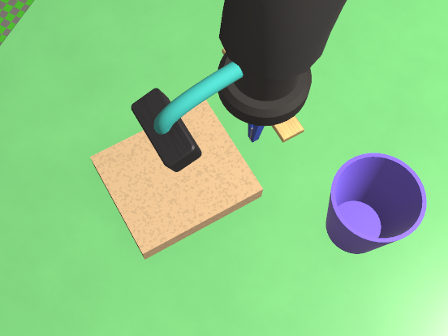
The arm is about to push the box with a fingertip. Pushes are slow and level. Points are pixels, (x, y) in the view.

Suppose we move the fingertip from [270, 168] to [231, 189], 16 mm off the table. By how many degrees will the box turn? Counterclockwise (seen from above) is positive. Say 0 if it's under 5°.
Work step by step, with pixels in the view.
In the view, it goes mostly left.
The center of mass is at [176, 176].
The push's line passes below the center of mass.
Pushing left, below the center of mass, turns it clockwise.
Answer: -10
